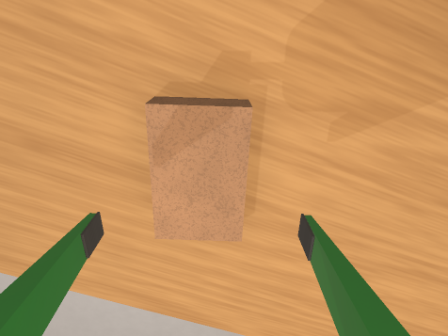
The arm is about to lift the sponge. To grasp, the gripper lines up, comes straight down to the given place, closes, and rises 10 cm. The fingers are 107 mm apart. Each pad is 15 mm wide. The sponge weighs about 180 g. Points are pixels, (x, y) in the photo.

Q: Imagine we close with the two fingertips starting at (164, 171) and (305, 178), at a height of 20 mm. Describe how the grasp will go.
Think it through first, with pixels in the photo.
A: Way in: a finger hits the sponge at (160, 185).
Answer: A finger hits the sponge on the way in.
